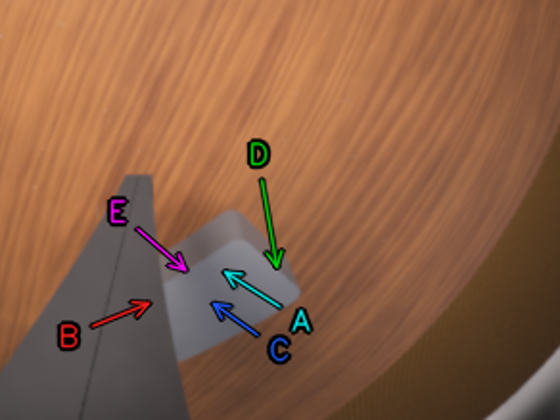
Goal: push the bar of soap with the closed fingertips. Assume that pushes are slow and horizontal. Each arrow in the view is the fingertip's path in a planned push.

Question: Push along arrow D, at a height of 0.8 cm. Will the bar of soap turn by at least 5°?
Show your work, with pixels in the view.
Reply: The push goes from (261, 179) to (276, 266).
In the view, it goes mostly down.
The center of mass is at (202, 294). Projected to the push's height, it's at (202, 288).
The push's line passes right of the center of mass.
Pushing down, right of the center of mass, turns it clockwise.
Answer: Yes
